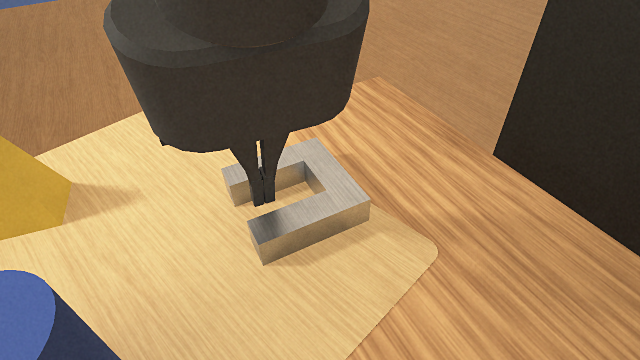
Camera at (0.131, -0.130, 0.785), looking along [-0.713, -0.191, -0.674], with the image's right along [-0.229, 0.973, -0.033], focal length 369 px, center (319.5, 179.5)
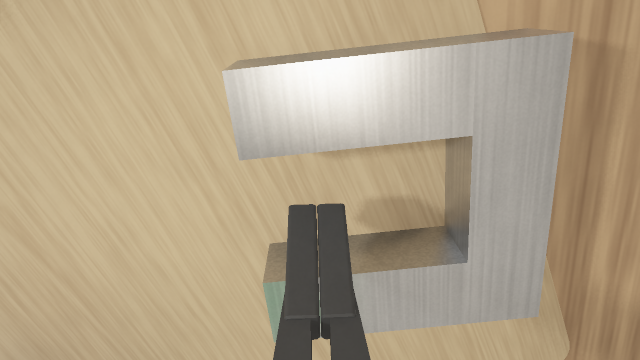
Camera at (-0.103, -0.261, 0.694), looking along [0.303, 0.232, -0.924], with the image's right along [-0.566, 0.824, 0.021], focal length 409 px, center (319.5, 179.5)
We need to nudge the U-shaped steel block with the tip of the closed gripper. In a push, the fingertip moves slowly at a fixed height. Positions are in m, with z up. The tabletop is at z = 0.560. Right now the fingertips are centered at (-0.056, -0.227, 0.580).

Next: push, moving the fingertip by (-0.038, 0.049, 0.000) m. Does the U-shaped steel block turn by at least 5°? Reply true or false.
false
